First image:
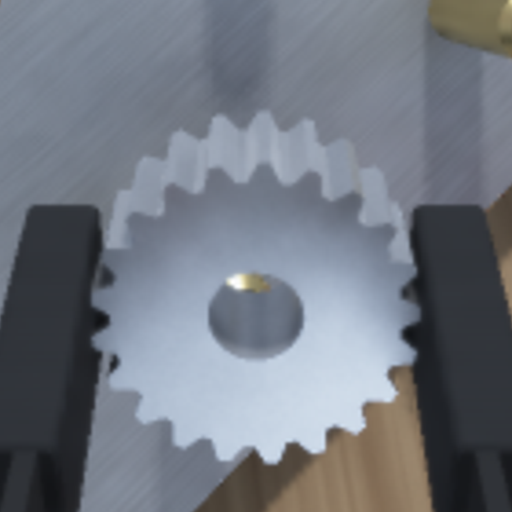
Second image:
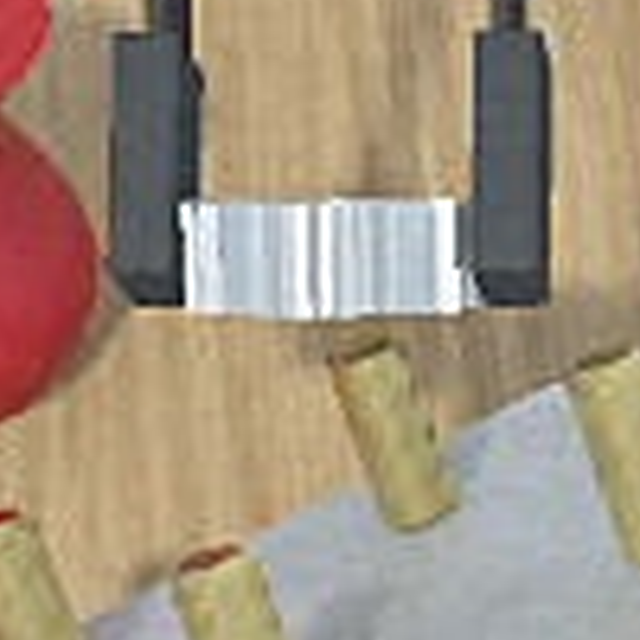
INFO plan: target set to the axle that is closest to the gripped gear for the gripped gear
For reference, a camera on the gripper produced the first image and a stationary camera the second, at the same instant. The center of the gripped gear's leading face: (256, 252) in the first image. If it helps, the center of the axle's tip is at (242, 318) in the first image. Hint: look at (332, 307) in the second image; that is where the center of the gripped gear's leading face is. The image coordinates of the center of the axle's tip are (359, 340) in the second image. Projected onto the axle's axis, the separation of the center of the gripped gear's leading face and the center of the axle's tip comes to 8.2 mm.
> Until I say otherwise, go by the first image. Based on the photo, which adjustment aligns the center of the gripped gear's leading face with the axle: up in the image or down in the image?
down

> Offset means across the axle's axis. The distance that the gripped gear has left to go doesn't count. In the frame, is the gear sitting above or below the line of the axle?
Above

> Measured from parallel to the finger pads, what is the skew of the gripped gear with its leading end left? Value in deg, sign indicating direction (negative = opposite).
0

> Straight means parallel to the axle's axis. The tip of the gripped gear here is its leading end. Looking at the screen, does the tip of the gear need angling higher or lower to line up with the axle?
Lower

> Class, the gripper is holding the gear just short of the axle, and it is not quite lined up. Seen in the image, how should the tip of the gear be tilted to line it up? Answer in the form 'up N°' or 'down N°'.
down 12°
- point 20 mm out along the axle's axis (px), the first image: (286, 380)
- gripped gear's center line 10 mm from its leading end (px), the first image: (256, 296)
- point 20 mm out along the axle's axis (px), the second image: (312, 205)
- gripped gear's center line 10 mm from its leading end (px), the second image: (330, 233)
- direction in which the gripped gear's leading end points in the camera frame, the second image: [0.01, 0.98, 0.18]
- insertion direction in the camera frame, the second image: [0.30, 0.89, 0.35]
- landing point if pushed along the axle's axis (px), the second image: (352, 363)
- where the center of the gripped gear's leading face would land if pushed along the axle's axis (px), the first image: (239, 233)

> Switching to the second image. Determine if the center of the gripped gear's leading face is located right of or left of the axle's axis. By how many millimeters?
2.1 mm left
